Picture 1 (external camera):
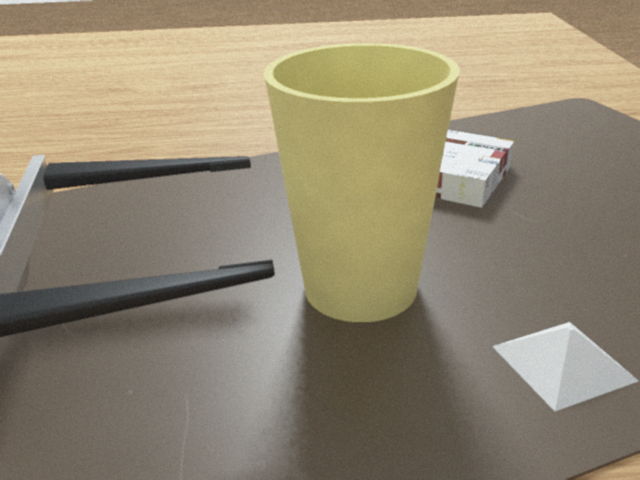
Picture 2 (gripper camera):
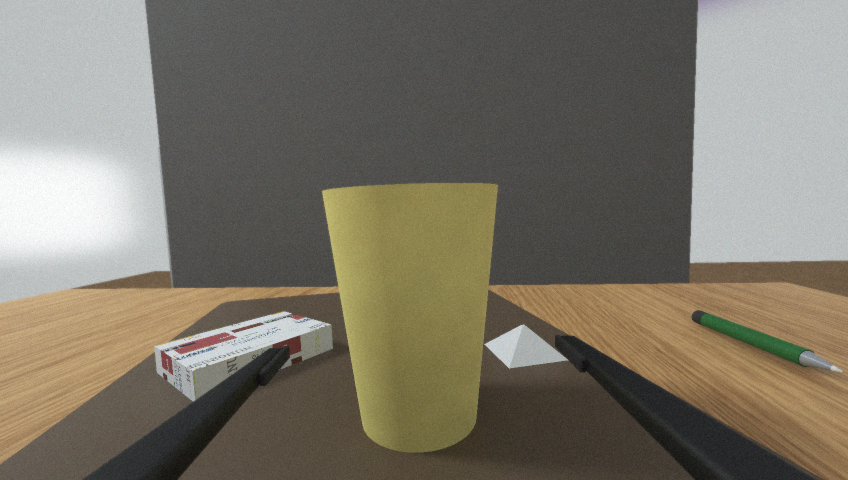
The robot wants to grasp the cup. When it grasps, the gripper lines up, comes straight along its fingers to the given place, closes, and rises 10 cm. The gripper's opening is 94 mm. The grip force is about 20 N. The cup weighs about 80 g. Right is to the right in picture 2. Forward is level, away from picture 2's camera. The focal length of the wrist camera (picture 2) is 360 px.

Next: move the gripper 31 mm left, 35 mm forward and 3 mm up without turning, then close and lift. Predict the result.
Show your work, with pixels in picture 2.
Open fingertips: (249, 316) and (458, 308)
Their height above the table: 56 mm
Way in: a finger hits the cup at (463, 314).
Answer: A finger hits the cup on the way in.

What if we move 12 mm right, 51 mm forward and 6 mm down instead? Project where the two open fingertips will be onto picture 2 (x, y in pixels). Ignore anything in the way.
(353, 322) and (542, 315)
